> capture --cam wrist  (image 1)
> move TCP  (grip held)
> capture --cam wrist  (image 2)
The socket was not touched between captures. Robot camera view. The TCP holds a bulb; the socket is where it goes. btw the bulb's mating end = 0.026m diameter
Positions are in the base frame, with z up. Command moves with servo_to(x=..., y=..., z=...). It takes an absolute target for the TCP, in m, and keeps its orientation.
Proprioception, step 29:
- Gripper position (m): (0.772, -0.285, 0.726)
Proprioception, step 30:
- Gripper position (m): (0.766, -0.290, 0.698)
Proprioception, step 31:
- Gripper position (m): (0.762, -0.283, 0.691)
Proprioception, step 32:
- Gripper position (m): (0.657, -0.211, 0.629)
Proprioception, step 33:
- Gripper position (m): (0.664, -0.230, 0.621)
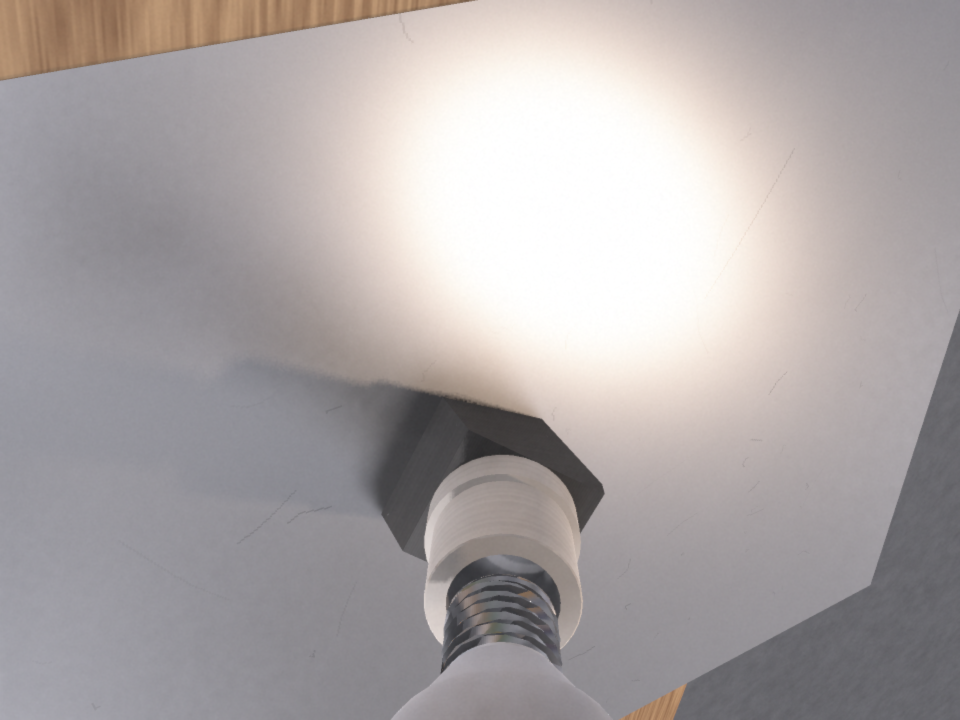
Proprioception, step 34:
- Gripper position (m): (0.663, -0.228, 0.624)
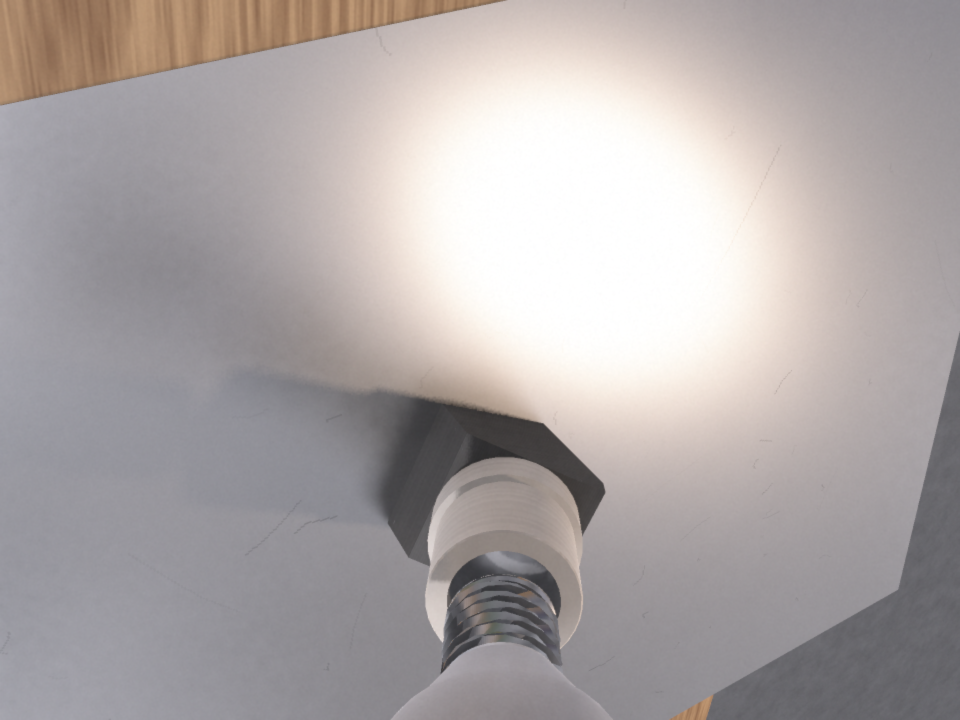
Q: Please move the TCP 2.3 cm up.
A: servo_to(x=0.663, y=-0.228, z=0.647)

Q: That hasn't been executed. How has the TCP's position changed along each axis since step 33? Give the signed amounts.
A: (-0.001, 0.002, 0.003)
